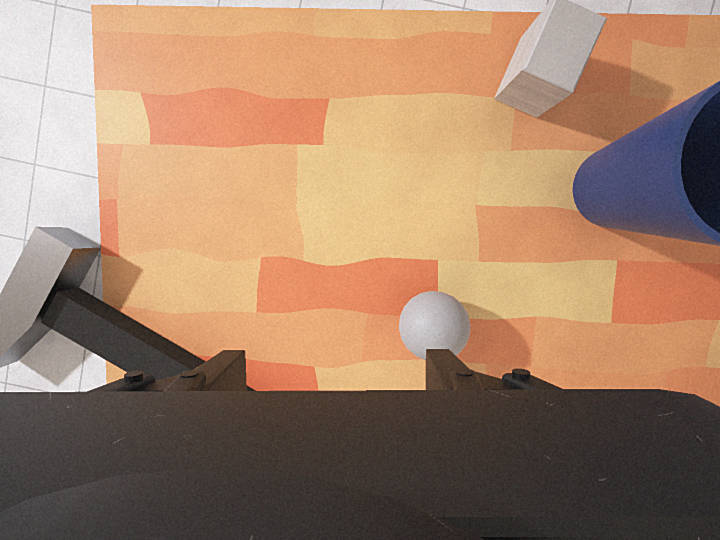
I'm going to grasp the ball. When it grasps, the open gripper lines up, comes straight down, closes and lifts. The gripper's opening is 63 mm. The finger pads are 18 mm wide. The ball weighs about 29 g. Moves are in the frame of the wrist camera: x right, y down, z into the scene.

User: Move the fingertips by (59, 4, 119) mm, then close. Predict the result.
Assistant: It's held firmly, and lifts cleanly.

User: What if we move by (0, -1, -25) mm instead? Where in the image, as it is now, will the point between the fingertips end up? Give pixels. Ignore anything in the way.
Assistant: (330, 394)

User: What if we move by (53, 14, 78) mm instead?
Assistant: (440, 362)

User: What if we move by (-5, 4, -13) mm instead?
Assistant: (316, 398)

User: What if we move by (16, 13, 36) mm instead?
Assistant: (377, 381)

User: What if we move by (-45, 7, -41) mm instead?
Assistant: (140, 449)

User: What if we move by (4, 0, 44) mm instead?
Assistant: (349, 349)

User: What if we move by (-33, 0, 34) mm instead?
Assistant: (264, 353)
